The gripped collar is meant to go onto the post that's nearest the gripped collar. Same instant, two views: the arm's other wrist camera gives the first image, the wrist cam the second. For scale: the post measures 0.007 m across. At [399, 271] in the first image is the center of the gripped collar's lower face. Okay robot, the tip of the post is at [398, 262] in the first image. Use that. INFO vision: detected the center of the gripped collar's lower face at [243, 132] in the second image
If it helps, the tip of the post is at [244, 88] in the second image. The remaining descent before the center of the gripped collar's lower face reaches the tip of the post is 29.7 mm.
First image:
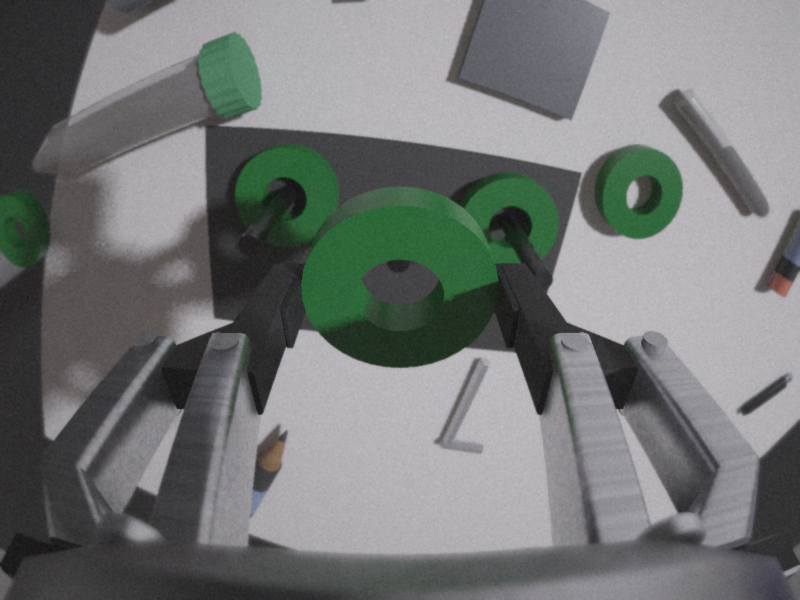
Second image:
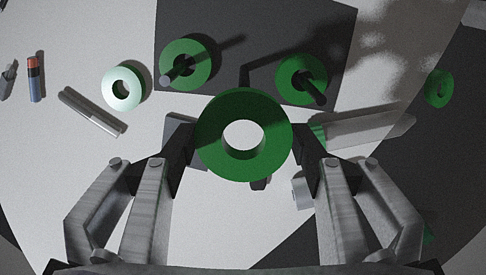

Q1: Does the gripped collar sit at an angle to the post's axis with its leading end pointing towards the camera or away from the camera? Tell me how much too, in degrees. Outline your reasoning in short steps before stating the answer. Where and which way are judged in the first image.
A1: Leading end at [399, 271]
10 mm back along its center line: [400, 297]
If it were straight, that would be at [399, 293]
The difference has a component of 4.6 px away from the camera
At about 4.21 px/mm, that's 4.6 / 4.21 = 1.1 mm
Its back end leans asin(1.1 / 10) = 6° that way, so its leading end points towards the camera
=> Towards, 6°

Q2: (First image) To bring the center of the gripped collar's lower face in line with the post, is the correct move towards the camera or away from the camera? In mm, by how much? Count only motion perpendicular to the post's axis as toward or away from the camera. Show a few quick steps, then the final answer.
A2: The first image: leading end at [399, 271], post at [398, 262]
The second image: leading end at [243, 132], post at [244, 88]
Let g be the gap along the axis, d the offset away from the first image's camera, and s the offset to the right in the first image
s ≈ 0.4 mm
In the first image it looks 2.2 mm out along the axis: 0.42 g + 0.91 d = 2.2
In the second image it looks 19.5 mm out along the axis: 0.29 g - 0.96 d - 0.02 s = 19.5
Solving: g = 29.8 mm, d = -11.3 mm
=> Away, 11.3 mm

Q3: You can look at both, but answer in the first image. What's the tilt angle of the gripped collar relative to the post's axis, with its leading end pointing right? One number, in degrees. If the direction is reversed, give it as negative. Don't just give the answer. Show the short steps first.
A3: Leading end at [399, 271]
10 mm back along its center line: [400, 297]
If it were straight, that would be at [399, 293]
The difference has a component of 0.1 px right
At about 4.83 px/mm, that's 0.1 / 4.83 = 0.0 mm
Its back end leans asin(0.0 / 10) = 0° that way
=> 0
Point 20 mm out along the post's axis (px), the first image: [398, 295]
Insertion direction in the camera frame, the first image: [0.00, -0.50, 0.87]
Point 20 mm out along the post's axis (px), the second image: [244, 101]
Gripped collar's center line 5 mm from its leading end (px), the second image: [243, 136]
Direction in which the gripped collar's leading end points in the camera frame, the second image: [0.00, -0.40, 0.92]
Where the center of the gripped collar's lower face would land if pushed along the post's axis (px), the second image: [243, 108]
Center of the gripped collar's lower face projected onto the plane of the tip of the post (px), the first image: [399, 225]
